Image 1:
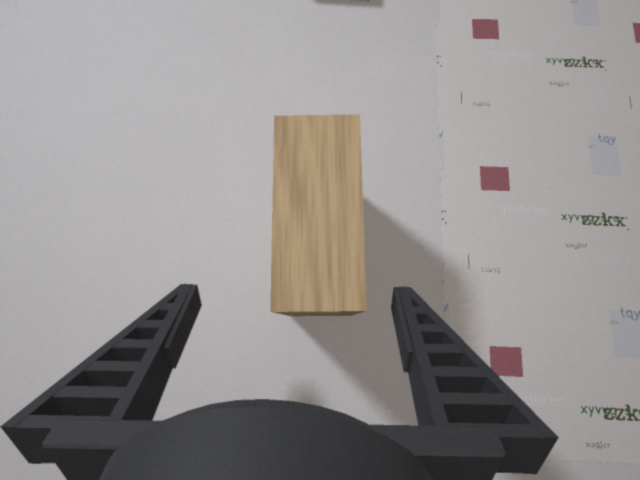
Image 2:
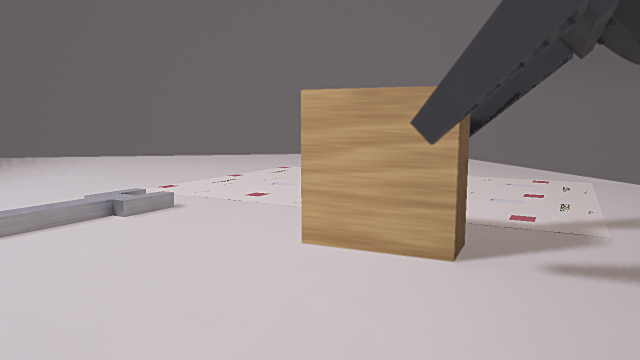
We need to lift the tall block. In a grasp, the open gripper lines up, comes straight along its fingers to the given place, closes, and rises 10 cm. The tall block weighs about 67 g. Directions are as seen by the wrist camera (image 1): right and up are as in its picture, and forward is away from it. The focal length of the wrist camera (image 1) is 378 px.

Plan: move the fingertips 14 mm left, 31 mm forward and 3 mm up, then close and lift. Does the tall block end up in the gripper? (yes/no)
no
